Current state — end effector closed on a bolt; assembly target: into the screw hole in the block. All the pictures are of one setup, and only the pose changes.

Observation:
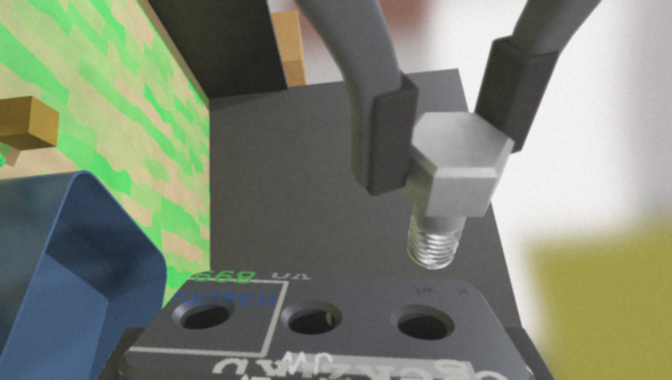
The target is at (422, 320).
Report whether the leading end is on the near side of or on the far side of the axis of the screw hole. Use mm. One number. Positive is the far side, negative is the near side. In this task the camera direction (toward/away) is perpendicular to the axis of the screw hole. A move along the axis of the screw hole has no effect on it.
5.6
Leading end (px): (430, 250)
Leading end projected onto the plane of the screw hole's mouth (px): (425, 309)

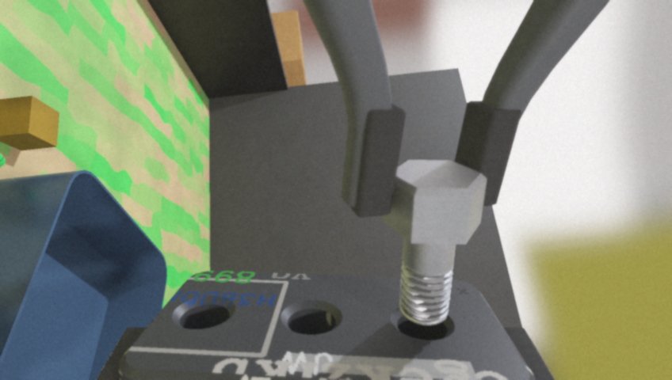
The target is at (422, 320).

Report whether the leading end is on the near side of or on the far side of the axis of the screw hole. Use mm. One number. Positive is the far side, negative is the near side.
0.0
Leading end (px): (423, 309)
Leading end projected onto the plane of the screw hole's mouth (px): (422, 321)

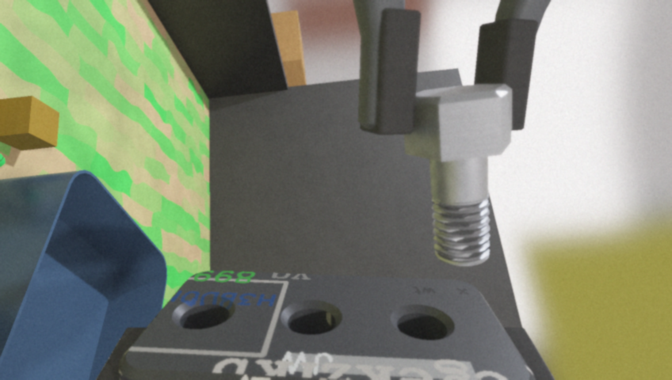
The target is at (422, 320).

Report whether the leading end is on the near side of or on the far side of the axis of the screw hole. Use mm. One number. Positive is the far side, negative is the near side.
-3.0
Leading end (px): (461, 254)
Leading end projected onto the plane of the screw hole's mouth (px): (453, 333)

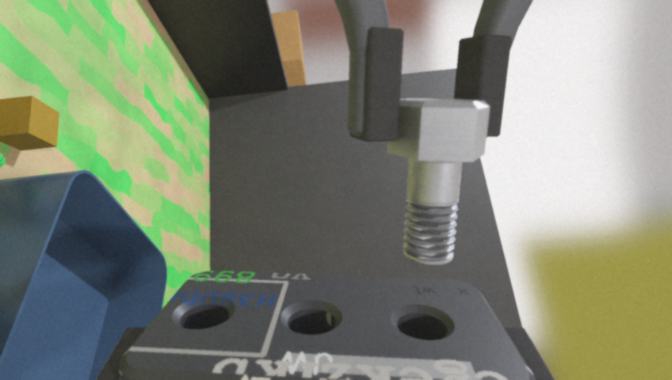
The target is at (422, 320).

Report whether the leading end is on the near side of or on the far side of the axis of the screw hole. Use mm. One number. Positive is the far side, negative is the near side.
0.0
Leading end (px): (427, 255)
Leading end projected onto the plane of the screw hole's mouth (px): (422, 320)

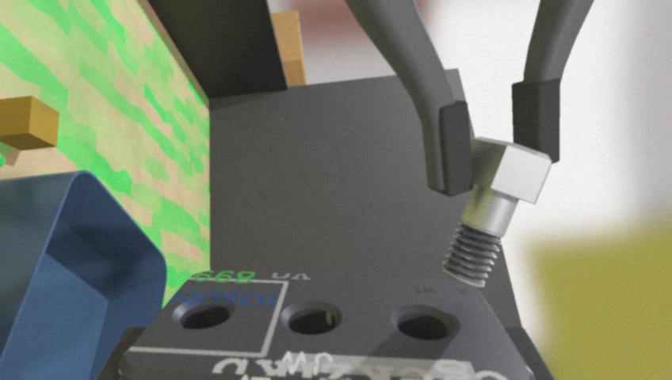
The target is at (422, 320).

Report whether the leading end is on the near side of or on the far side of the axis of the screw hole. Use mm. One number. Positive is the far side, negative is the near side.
11.9
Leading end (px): (461, 277)
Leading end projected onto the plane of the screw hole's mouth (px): (459, 303)

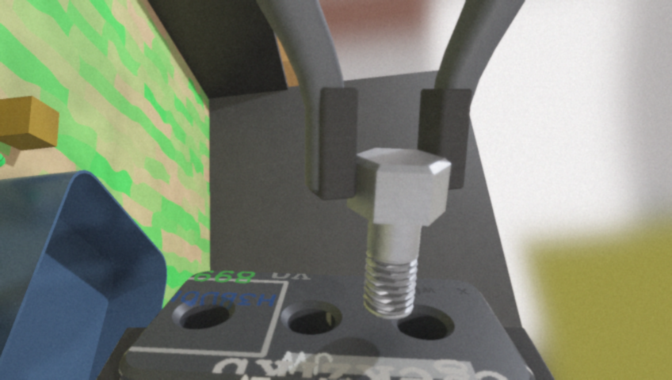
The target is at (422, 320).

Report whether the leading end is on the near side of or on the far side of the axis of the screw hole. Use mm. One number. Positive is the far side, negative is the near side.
-5.3
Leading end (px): (387, 305)
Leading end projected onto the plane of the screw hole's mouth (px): (386, 328)

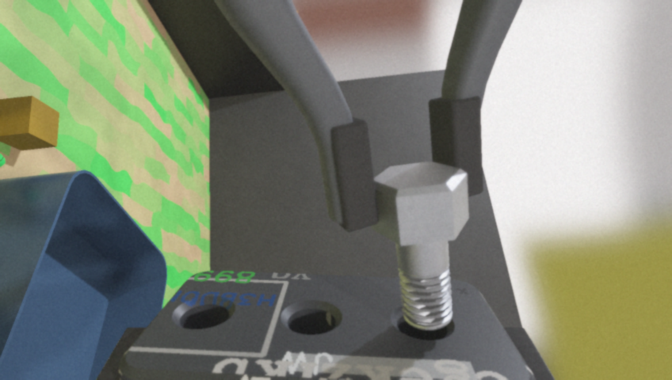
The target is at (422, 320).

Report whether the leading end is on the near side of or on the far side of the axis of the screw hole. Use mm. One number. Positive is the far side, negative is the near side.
-1.4
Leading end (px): (427, 315)
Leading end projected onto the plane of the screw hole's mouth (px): (426, 324)

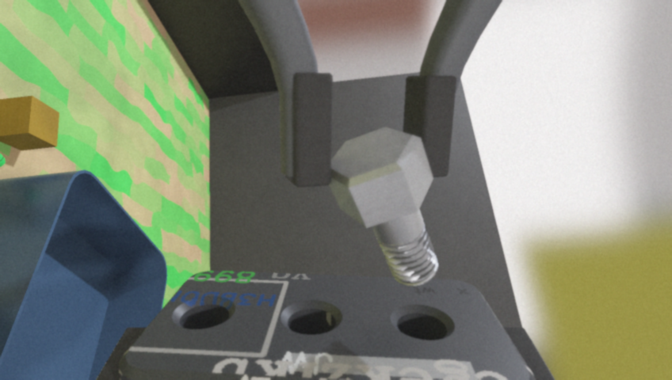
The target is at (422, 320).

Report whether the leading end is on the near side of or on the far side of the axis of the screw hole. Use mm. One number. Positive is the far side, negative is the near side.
3.9
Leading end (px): (415, 269)
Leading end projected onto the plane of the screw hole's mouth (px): (412, 311)
